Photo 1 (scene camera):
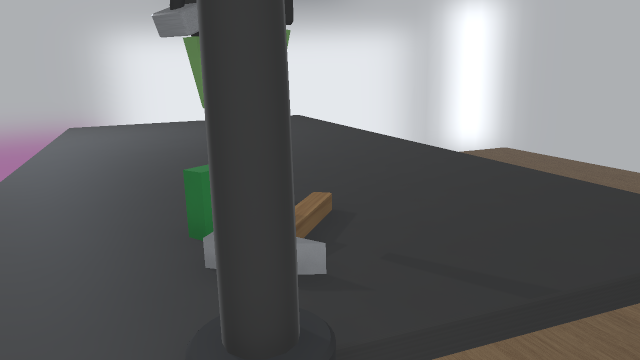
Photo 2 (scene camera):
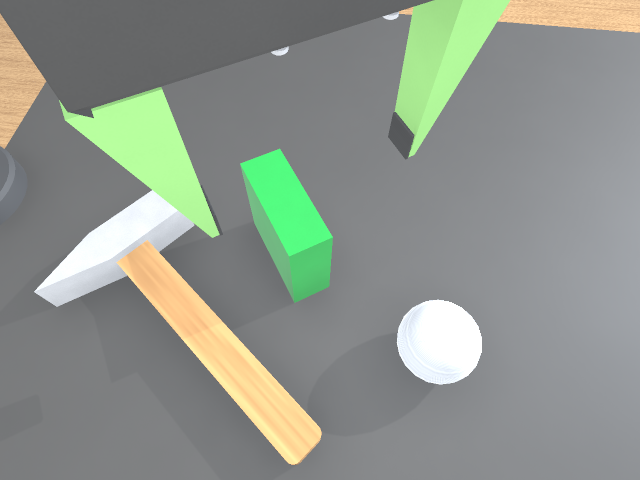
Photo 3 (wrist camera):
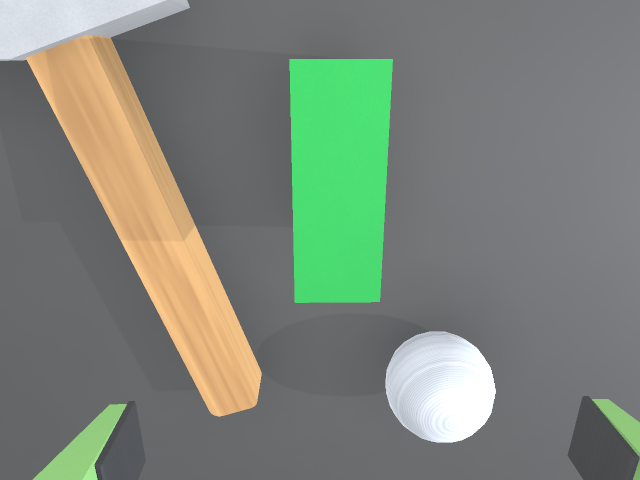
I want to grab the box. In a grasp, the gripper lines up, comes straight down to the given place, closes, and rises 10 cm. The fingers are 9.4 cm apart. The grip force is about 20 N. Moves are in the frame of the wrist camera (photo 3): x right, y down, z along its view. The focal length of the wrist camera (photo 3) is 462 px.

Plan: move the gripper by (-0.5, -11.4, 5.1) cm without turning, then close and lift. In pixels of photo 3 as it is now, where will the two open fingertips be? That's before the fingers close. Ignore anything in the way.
(187, 17) and (474, 17)

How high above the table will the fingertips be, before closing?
4.8 cm

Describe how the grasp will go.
The fingers miss it, and close on air.
